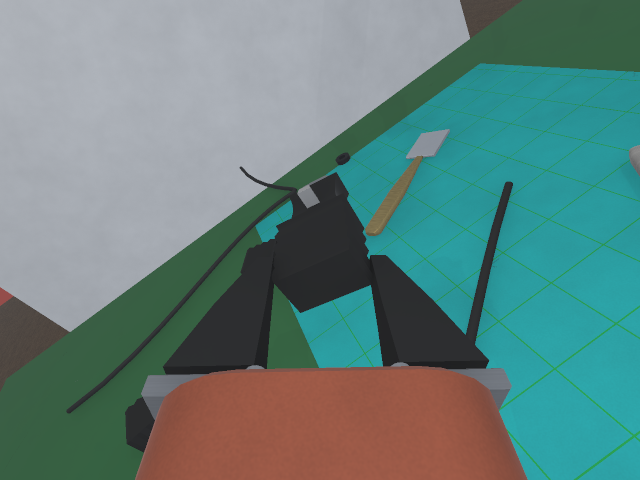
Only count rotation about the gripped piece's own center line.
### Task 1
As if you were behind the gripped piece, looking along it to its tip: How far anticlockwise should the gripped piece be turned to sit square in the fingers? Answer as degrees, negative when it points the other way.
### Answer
-29
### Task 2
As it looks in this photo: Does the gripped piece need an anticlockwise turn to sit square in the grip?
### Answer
no
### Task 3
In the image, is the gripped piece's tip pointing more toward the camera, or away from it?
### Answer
away
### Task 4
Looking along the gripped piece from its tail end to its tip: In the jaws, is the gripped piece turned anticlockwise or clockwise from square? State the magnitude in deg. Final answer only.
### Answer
29° anticlockwise
